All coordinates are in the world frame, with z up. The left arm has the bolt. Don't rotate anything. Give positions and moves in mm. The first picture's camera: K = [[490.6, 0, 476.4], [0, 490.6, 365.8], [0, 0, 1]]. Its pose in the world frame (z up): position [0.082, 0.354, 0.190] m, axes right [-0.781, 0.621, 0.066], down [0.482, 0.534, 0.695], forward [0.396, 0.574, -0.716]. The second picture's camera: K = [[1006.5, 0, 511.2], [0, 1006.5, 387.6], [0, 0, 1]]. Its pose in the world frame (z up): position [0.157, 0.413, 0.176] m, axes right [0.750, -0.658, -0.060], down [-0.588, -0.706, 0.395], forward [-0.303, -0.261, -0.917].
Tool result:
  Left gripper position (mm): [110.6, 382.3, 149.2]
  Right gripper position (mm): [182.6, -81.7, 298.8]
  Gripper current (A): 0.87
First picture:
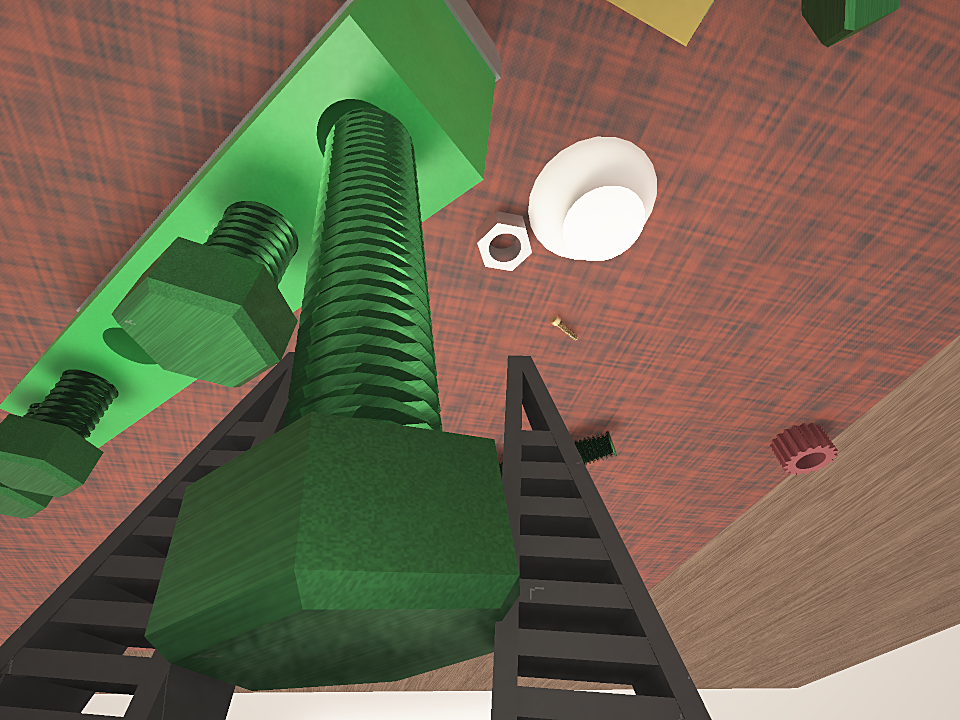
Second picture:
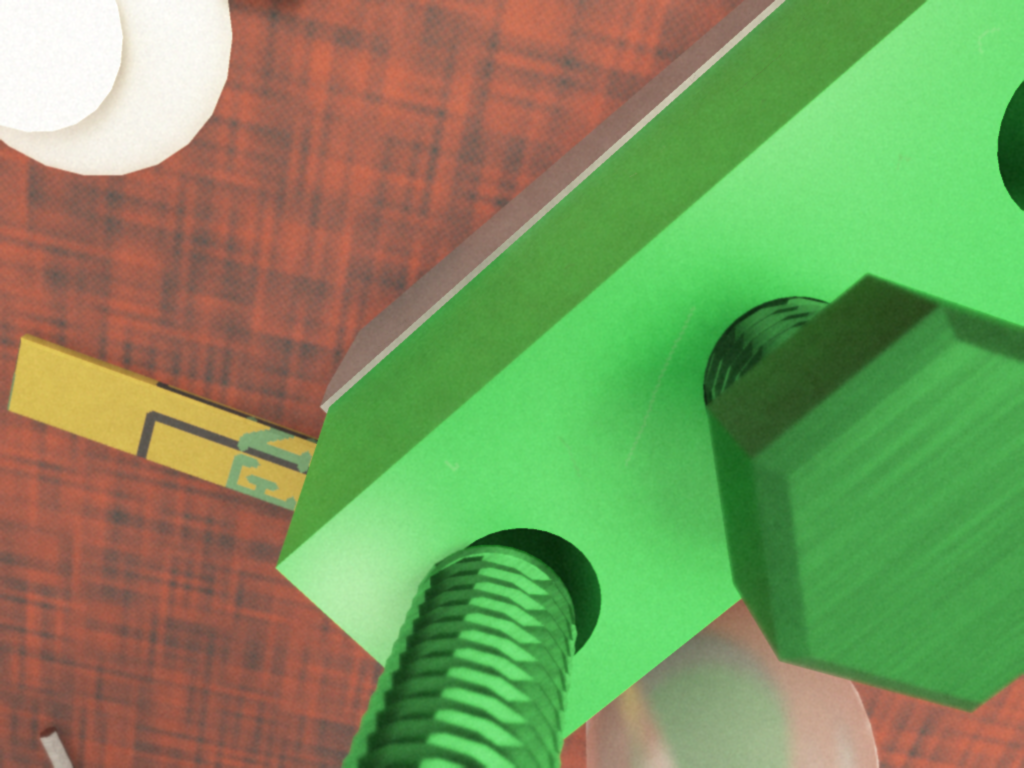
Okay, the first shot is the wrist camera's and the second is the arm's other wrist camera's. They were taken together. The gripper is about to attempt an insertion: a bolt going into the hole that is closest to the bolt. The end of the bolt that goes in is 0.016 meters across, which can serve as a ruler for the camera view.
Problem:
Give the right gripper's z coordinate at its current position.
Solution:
298.8 mm

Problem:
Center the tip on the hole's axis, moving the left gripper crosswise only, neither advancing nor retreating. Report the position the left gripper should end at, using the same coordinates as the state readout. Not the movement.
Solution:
[112.4, 380.8, 148.9]

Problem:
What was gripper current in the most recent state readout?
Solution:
0.87 A
